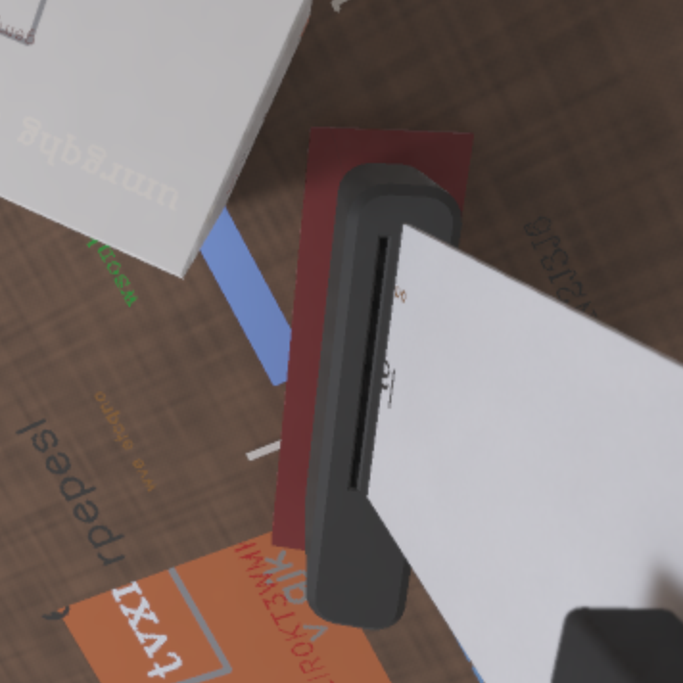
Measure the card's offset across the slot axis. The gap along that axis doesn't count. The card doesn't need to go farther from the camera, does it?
Yes, it does.
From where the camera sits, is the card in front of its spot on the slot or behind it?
in front
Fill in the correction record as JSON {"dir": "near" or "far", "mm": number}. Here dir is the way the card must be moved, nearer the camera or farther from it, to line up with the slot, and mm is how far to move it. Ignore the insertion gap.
{"dir": "far", "mm": 4.7}
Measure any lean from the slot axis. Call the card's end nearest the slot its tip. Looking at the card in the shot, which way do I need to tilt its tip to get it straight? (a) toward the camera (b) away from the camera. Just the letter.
b
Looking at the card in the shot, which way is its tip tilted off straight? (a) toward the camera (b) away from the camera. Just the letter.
a
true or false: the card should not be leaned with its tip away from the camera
false
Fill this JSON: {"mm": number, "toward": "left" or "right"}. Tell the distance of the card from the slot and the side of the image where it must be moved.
{"mm": 3.4, "toward": "left"}
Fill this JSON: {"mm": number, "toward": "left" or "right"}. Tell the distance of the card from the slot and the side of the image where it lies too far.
{"mm": 3.4, "toward": "right"}
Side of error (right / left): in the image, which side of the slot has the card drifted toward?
Right
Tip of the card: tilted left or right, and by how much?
Left by 13°
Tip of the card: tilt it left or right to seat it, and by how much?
Right by 13°
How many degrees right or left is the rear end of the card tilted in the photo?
13° right.
